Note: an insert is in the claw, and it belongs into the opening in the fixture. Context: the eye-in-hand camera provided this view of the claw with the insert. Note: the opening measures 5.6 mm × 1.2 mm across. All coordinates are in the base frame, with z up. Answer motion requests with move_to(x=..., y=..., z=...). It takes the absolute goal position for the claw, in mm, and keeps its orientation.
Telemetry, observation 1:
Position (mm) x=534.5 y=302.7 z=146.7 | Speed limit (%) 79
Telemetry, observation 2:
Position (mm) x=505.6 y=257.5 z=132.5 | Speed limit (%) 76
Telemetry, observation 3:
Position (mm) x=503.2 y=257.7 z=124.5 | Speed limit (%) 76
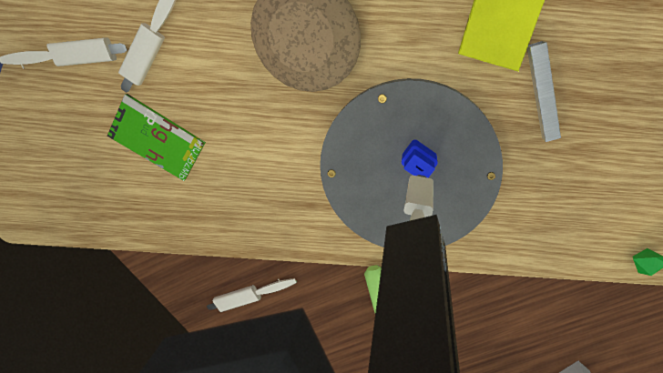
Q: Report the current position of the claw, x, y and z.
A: x=503.2 y=257.7 z=124.5
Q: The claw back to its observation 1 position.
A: move_to(x=534.5, y=302.7, z=146.7)
